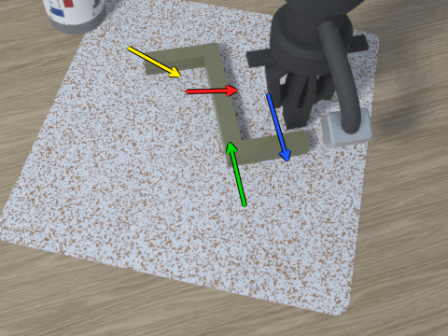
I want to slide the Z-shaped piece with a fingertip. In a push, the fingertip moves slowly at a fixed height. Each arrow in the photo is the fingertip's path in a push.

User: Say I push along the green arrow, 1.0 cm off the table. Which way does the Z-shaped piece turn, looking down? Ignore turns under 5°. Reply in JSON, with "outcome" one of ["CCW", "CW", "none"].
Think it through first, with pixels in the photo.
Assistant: The push goes from [244, 205] to [230, 144].
In the photo, it goes mostly up.
The center of mass is at [222, 101].
The push's line passes through the center of mass.
Pushing up, through the center of mass, slides it with almost no turn.
Answer: {"outcome": "none"}
